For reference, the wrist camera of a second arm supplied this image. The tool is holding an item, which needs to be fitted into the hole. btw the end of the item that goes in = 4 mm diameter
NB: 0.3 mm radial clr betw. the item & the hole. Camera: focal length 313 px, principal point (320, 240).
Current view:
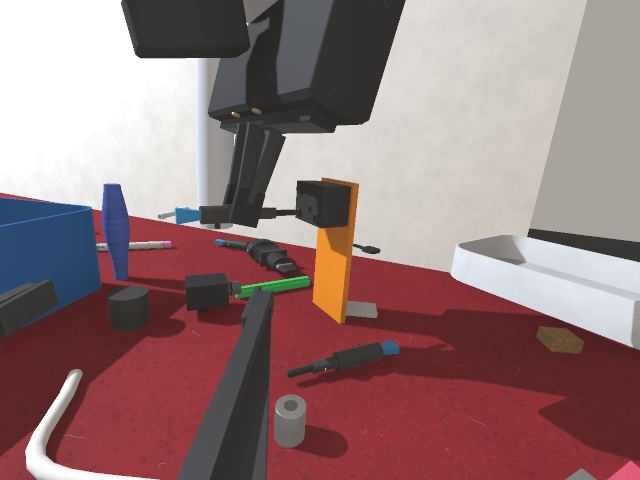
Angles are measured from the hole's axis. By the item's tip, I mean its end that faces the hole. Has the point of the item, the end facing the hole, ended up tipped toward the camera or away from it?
Toward the camera

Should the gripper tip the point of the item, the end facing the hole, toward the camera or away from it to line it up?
Away from it

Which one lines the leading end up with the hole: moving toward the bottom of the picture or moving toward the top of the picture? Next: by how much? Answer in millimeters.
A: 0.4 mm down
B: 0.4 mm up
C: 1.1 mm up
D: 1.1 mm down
C

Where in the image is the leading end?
(296, 212)

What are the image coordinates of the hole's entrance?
(309, 210)

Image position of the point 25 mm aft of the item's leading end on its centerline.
(260, 213)

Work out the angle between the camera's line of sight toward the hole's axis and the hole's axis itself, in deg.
59°

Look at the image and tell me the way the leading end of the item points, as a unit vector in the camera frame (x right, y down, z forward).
[0.87, -0.07, 0.49]

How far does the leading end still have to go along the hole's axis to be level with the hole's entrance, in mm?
10.5 mm

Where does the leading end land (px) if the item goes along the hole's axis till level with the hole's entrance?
(309, 211)

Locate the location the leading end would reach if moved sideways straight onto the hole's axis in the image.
(296, 210)
